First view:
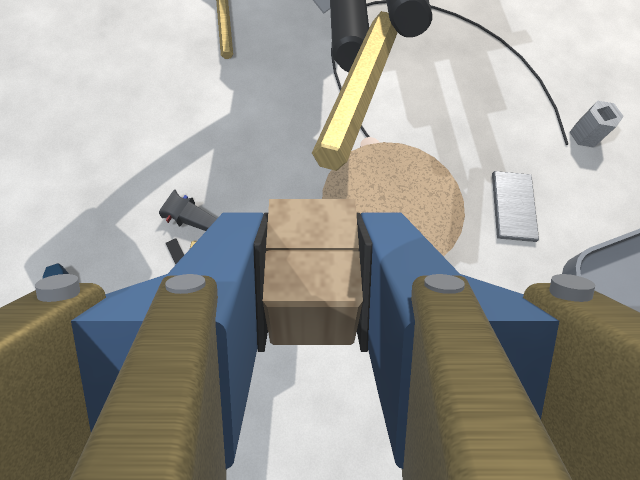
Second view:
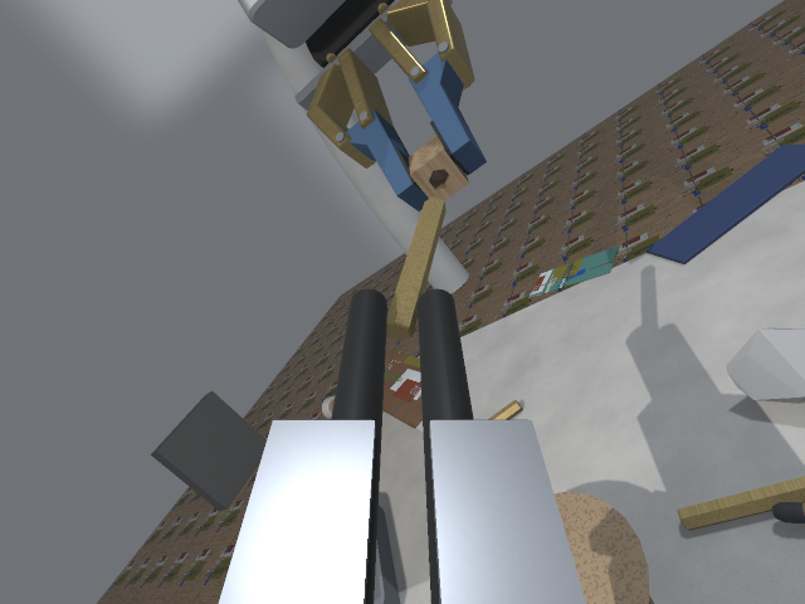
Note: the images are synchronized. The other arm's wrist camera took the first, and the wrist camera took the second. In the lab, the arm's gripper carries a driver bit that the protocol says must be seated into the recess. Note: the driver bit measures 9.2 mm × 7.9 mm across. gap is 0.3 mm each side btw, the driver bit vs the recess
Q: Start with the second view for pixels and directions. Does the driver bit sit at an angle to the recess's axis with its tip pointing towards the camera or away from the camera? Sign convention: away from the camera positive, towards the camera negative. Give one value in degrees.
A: -9
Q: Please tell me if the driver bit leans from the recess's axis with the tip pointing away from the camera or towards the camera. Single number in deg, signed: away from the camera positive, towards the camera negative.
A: -9
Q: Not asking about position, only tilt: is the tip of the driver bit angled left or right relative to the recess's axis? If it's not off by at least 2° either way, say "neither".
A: Right
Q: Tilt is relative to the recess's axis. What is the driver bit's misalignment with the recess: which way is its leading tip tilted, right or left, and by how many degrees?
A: Right, 16 degrees
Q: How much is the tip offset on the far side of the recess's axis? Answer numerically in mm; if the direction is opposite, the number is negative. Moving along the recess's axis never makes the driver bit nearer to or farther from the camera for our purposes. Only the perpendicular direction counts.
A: +1.8
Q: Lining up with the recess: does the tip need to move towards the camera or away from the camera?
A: Towards
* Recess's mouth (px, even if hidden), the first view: [311, 226]
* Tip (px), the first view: [328, 159]
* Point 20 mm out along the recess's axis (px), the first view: [311, 161]
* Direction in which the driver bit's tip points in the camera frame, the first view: [-0.31, 0.77, -0.56]
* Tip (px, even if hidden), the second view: [435, 205]
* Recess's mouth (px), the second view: [439, 179]
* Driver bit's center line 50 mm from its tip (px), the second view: [408, 296]
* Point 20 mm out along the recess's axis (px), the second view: [444, 198]
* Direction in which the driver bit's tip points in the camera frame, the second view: [0.22, -0.72, 0.66]
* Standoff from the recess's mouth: 20.7 mm
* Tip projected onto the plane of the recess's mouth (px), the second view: [432, 185]
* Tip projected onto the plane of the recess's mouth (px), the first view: [330, 226]
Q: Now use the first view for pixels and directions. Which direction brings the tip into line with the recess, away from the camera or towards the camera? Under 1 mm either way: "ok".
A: ok
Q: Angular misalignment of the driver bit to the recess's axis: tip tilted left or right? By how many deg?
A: Left, 18°
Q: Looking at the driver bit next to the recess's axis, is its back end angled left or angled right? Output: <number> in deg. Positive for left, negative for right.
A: -18
